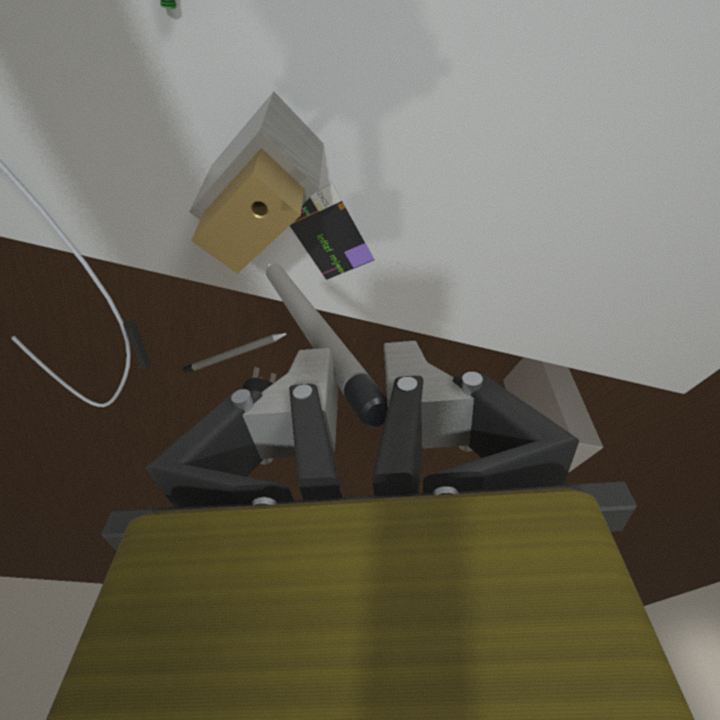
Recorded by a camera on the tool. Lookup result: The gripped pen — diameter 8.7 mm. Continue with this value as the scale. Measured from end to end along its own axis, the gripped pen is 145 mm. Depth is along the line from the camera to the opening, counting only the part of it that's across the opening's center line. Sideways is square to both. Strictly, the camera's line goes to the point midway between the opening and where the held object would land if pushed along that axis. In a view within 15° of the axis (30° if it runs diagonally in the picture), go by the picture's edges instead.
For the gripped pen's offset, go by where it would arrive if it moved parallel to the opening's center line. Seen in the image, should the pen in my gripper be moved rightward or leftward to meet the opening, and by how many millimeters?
Leftward, 12.1 mm
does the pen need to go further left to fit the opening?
yes
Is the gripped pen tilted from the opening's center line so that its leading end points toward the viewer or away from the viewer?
away
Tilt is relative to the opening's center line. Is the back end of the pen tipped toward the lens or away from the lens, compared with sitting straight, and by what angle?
Toward the lens, 26°
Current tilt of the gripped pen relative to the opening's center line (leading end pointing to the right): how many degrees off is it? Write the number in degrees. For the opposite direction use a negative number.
-12
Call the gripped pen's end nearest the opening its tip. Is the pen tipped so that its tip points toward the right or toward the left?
Its tip points toward the left.
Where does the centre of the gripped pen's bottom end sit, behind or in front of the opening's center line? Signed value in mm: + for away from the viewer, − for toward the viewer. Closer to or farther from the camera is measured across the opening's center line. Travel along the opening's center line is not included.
-6.6
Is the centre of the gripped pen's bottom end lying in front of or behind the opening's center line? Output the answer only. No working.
in front
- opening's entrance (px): (259,209)
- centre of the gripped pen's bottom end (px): (269,264)
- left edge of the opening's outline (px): (251,206)
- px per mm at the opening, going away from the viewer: 1.5
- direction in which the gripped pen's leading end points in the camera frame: [-0.36, -0.43, 0.83]
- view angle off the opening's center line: 31 degrees
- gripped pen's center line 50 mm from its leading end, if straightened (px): (254,332)
